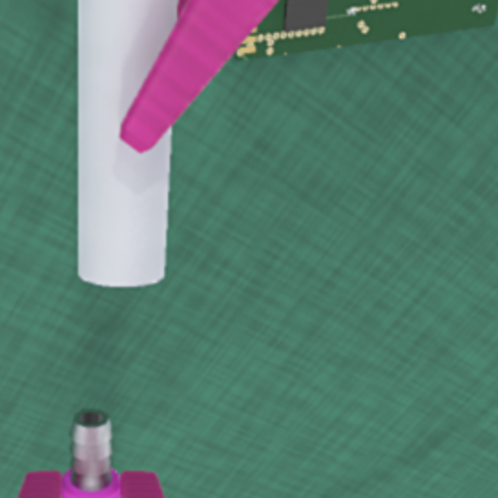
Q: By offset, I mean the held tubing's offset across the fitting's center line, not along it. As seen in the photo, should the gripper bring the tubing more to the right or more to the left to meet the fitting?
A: It should bring it more to the left.
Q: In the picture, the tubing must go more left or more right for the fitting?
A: More left
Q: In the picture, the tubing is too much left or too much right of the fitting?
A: Too much right
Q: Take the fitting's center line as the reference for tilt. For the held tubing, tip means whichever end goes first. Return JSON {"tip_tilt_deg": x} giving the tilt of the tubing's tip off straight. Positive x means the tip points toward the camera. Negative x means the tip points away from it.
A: {"tip_tilt_deg": 9}
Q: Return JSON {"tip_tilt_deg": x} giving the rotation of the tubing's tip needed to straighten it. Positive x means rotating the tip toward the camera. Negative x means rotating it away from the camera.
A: {"tip_tilt_deg": -9}
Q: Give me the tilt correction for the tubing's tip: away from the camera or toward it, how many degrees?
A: Away from the camera, 9°
